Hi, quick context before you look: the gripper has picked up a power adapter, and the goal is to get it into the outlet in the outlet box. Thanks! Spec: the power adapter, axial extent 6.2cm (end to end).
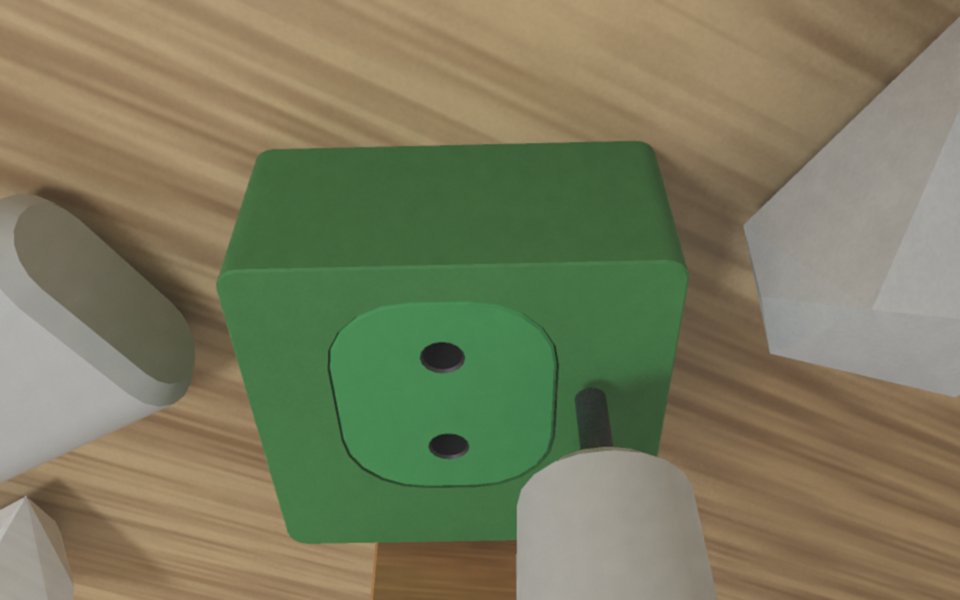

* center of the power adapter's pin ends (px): (586, 439)
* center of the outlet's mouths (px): (445, 404)
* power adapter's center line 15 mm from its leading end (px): (596, 528)
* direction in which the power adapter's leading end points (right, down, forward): [-0.01, -0.67, 0.74]
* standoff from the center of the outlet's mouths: 2.2 mm
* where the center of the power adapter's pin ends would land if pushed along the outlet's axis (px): (584, 428)

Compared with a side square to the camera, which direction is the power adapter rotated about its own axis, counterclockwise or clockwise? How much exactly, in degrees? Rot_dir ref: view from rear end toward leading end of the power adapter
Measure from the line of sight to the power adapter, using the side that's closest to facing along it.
clockwise, 8°

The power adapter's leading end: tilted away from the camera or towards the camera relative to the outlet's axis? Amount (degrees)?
0°

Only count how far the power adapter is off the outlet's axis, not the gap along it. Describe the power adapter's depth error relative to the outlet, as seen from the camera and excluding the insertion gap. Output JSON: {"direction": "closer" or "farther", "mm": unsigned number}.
{"direction": "farther", "mm": 6.6}
